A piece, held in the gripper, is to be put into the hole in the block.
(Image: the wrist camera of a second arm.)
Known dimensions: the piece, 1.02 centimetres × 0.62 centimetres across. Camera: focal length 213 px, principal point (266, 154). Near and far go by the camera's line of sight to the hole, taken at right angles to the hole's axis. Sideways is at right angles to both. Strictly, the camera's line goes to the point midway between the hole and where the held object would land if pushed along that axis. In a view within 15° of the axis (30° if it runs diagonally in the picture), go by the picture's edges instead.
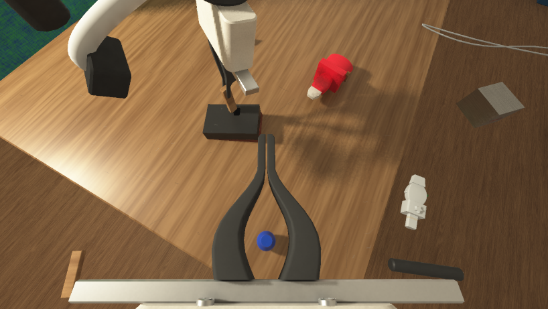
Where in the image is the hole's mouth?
(237, 111)
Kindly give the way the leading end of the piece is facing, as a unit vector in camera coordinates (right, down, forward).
[0.08, 0.38, 0.92]
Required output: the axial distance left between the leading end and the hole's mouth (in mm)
0
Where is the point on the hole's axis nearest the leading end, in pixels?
(237, 111)
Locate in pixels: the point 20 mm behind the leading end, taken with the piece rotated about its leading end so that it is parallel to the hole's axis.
(229, 99)
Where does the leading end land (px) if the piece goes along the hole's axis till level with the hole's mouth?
(233, 109)
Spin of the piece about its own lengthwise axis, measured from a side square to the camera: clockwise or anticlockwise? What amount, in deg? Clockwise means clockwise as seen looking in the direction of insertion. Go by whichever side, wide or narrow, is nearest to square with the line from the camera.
Hard to tell from this view: probably between 10° anticlockwise and 45° anticlockwise. A closer look or another angle would help.
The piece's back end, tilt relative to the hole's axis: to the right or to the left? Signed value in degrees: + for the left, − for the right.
0
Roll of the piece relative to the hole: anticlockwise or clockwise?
clockwise
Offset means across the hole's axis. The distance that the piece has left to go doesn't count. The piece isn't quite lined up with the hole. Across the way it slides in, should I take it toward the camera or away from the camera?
toward
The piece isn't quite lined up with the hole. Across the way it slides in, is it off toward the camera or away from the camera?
away
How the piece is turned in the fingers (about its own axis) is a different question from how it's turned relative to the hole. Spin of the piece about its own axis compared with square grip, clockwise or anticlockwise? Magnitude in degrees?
Hard to tell from this view: probably between 3° anticlockwise and 38° anticlockwise. A closer look or another angle would help.
